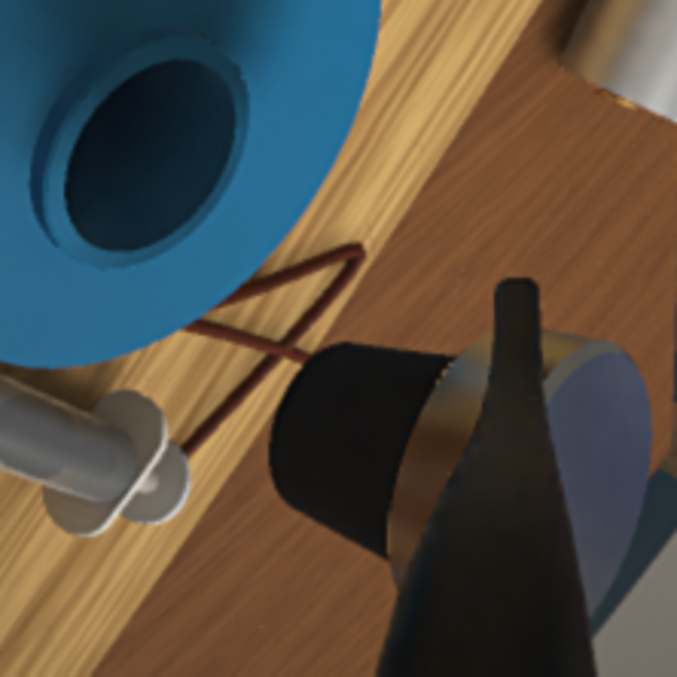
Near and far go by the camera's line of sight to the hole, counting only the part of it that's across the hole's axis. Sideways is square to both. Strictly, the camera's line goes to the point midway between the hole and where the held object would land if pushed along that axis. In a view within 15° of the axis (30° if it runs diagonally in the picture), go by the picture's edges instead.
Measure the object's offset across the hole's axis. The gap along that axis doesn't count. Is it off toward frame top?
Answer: No

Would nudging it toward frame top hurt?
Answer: No

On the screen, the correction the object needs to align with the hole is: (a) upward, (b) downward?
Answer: (a) upward

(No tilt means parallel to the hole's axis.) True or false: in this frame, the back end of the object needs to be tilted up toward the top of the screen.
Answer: False

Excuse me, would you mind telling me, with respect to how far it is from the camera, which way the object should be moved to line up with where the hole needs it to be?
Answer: Nearer the camera

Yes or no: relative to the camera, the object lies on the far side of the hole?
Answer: Yes

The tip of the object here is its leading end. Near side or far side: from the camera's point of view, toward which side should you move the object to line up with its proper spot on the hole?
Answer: Near side
